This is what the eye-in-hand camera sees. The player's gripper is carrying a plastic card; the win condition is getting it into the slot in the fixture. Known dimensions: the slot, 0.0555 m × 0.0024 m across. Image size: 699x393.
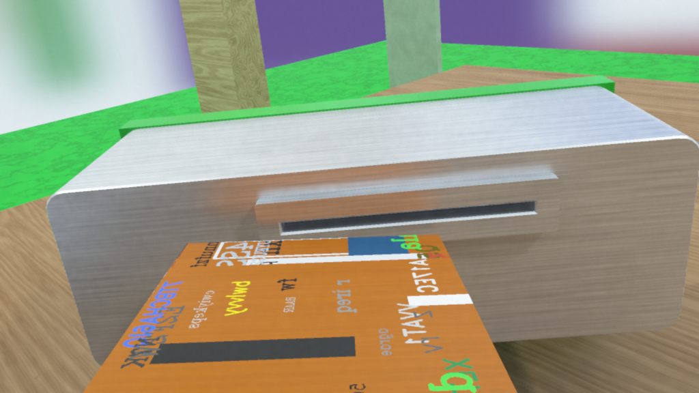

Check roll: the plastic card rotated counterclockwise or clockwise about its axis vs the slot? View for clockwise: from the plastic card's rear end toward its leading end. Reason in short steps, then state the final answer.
Across its leading end, its midline runs from [194, 244] to [432, 236]
Matched to the slot, that would run from [195, 252] to [431, 228]
So it's rolled about 4° clockwise
Answer: clockwise
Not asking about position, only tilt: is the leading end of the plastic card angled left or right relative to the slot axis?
left
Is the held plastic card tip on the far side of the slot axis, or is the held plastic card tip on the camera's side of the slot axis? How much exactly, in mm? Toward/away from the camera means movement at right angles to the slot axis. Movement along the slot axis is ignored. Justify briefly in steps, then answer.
Leading end at [313, 240], slot at [407, 217]
Gap along the axis ≈ 3.8 mm
Pushed straight in, it lands at [314, 232]
Its miss has a component of 14.3 px away from the camera
Scale that way ≈ 4.12 px/mm
Offset = 14.3 / 4.12 = 3.5 mm
Answer: 3.5 mm to the far side
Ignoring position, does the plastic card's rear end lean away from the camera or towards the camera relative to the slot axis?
towards
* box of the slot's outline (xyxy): [280, 202, 535, 233]
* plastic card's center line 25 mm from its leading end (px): [308, 288]
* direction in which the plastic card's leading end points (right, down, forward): [-0.02, -0.27, 0.96]
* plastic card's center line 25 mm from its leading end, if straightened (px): [303, 304]
